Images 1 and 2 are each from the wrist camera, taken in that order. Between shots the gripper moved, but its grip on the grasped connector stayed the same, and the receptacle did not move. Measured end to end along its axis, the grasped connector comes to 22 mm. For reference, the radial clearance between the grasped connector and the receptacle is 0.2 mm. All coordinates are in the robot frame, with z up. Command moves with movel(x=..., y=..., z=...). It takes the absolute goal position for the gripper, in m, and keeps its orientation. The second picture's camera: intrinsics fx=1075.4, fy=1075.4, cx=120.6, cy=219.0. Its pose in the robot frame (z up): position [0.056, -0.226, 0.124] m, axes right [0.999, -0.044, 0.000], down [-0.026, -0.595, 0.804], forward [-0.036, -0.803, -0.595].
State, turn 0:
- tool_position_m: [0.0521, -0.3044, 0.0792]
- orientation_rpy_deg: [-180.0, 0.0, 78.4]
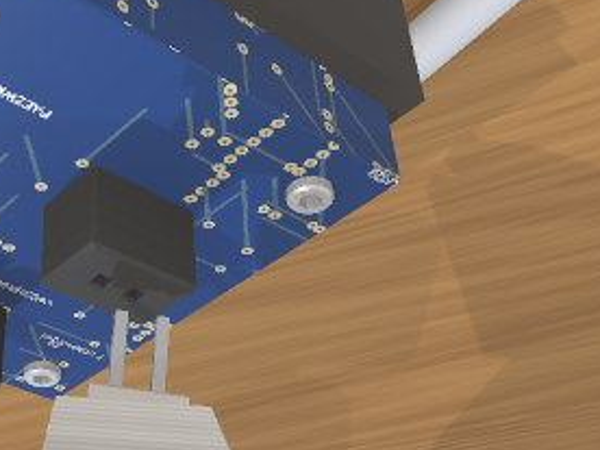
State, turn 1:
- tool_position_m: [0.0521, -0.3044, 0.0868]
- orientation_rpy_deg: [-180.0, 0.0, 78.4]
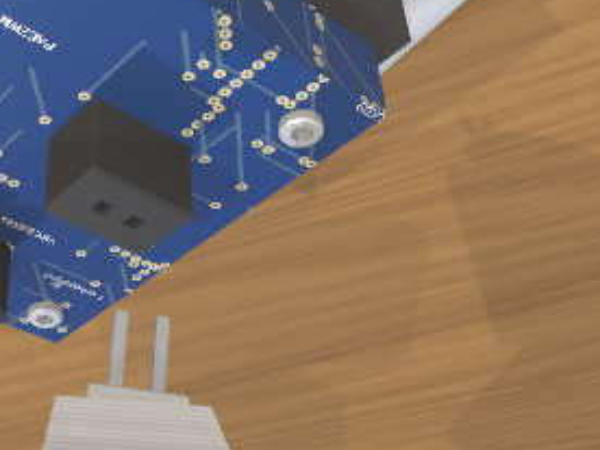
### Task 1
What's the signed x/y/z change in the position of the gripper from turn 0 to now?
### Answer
[0.0000, 0.0000, 0.0076]
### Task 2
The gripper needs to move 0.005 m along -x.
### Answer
movel(x=0.0471, y=-0.3044, z=0.0868)
